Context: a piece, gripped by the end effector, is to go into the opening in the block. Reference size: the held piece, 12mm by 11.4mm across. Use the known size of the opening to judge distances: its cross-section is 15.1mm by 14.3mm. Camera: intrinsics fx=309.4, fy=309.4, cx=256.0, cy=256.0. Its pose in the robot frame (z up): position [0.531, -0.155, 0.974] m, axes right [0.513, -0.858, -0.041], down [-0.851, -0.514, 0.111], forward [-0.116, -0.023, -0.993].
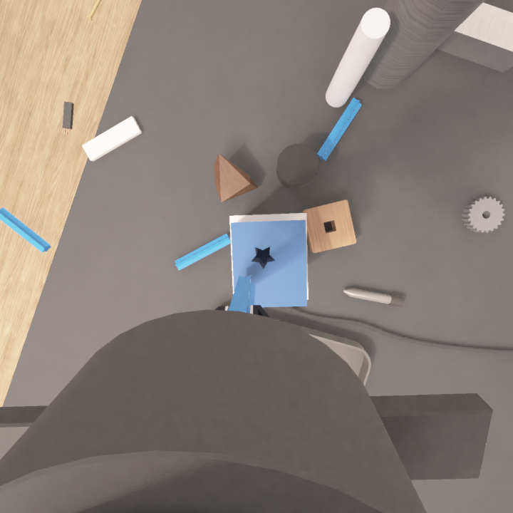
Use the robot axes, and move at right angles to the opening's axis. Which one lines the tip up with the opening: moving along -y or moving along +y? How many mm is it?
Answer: -y, 1.2 mm

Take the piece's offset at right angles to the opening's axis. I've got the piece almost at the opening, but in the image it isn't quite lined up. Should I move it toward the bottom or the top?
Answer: top

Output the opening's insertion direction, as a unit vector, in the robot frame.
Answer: [0.00, 0.00, -1.00]

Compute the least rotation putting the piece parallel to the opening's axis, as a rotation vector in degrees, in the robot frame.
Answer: [-3, 2, 0]

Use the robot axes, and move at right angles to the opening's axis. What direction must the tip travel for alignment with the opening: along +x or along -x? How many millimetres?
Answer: +x, 18.8 mm

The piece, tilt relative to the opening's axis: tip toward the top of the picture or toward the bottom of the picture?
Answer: Up

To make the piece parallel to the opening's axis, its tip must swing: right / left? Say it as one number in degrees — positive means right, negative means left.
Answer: 1.7

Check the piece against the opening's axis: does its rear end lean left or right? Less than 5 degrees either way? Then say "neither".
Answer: neither

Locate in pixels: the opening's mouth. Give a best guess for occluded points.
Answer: (263, 257)

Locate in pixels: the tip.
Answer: (245, 283)

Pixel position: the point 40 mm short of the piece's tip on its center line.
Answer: (241, 303)

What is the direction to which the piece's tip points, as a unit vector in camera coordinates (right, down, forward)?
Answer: [0.01, -0.16, 0.99]

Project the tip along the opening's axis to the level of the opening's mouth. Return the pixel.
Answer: (246, 281)

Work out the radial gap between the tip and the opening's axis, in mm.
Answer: 18.8 mm
